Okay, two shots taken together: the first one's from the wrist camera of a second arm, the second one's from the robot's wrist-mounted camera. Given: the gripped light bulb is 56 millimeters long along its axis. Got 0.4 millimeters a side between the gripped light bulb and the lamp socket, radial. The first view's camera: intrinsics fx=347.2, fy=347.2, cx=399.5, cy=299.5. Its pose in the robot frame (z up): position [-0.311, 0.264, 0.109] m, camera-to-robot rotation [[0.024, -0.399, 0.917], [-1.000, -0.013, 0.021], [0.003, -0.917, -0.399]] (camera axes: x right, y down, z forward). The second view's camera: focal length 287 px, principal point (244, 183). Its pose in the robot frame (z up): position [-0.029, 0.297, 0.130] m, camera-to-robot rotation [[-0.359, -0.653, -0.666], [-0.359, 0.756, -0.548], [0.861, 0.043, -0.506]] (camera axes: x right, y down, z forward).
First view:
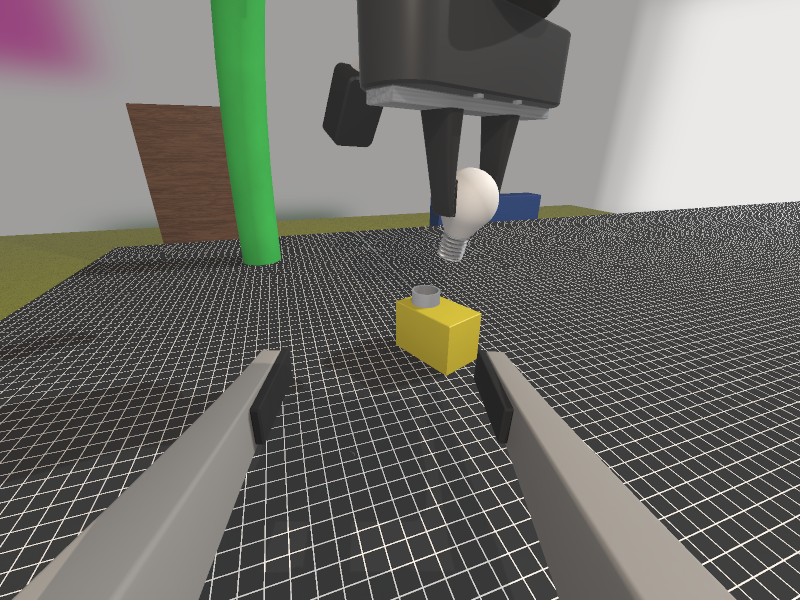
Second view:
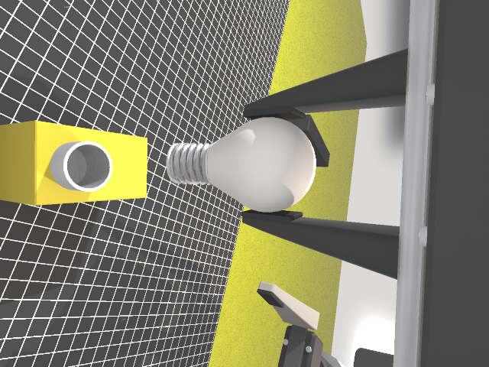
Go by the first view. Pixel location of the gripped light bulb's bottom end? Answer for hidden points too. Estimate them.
(449, 255)

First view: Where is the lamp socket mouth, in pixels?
(426, 290)

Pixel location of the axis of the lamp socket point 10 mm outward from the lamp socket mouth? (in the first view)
(426, 276)

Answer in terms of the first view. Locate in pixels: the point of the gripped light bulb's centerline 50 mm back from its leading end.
(474, 179)

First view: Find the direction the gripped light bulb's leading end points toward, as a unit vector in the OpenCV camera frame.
[-0.20, 0.78, 0.59]

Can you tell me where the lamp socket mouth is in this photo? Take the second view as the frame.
(89, 166)

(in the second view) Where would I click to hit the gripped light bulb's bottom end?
(175, 163)

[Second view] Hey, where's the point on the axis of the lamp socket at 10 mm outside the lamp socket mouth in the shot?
(105, 166)

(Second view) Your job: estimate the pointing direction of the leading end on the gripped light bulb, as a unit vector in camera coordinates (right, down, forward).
[-0.97, -0.03, 0.23]

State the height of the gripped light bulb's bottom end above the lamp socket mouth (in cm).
2.94 cm

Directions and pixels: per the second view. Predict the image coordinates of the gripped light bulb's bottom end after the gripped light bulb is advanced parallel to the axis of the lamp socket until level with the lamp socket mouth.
(128, 162)

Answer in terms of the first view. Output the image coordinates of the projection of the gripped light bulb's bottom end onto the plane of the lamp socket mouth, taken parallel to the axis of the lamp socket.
(447, 296)

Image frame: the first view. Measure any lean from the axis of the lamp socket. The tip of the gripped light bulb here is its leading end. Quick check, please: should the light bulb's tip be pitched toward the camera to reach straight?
Yes

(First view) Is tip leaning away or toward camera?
away

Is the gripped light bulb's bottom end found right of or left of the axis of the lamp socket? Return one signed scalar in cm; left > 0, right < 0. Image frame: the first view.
-1.48

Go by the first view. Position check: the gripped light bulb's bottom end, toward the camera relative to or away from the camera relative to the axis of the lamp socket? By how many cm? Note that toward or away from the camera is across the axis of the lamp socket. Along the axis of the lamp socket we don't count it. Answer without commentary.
toward, 1.07 cm

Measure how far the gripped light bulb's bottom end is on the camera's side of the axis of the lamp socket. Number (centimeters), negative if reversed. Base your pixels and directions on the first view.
1.07

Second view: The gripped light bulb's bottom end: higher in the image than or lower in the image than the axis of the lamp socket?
higher

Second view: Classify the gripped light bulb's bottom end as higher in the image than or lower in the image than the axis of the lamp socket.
higher
